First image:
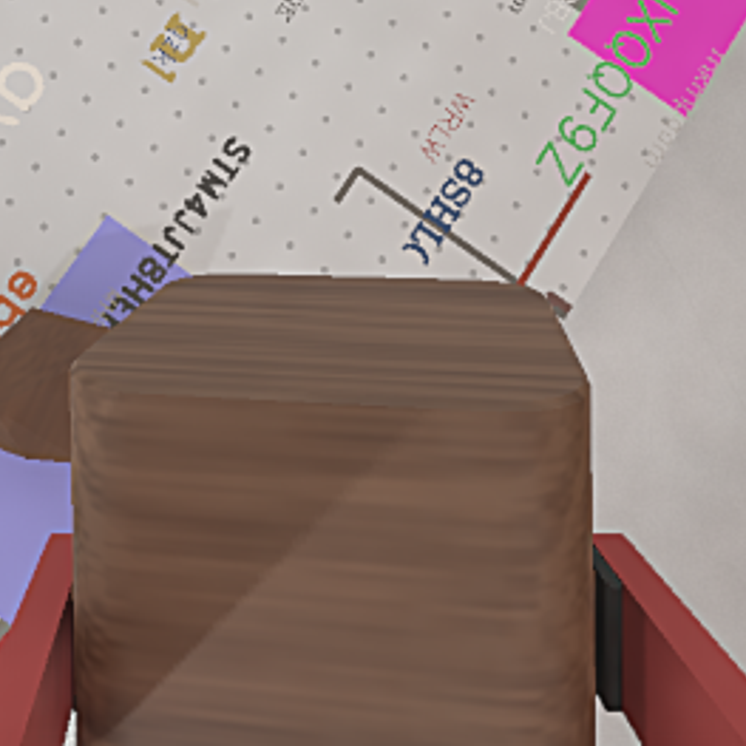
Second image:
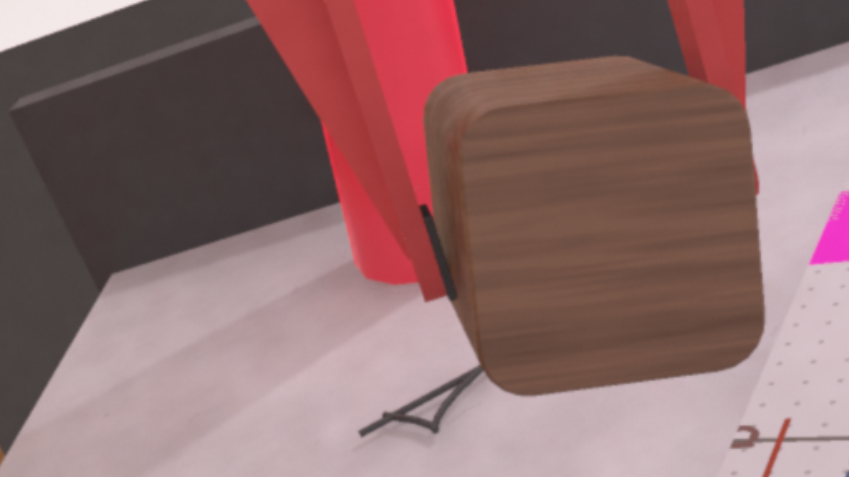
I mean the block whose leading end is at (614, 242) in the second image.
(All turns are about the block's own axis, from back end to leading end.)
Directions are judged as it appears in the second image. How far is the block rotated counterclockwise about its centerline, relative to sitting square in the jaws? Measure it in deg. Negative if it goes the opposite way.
-11.2

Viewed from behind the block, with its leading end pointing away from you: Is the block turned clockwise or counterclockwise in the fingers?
counterclockwise

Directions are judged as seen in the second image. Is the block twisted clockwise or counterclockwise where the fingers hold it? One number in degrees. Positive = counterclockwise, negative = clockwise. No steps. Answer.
-11.2

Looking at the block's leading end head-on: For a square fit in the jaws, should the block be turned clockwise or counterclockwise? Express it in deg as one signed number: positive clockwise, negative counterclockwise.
-11.2
